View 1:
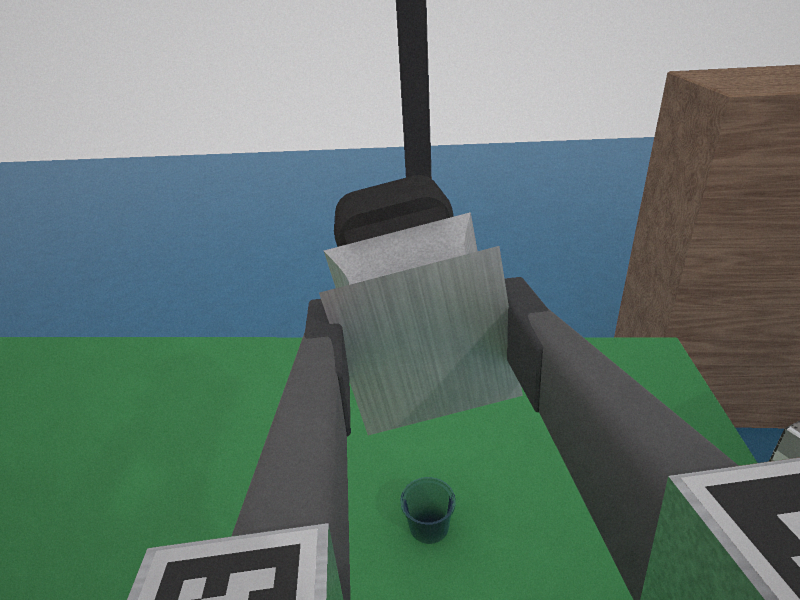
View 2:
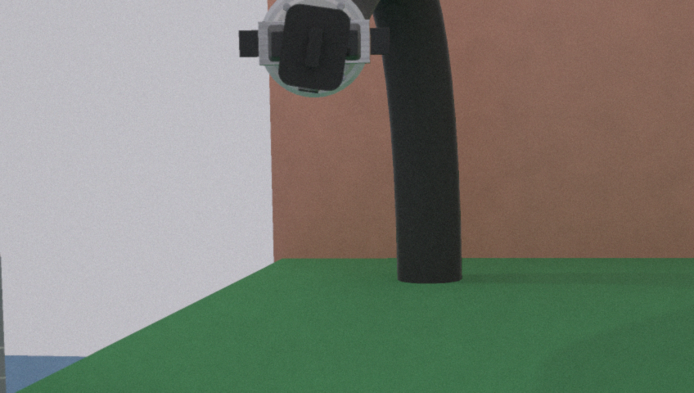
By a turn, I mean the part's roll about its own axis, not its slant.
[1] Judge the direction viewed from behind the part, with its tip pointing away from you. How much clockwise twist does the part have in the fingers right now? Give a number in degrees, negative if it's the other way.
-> -9
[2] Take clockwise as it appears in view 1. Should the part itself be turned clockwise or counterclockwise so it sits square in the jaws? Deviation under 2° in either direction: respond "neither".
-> clockwise
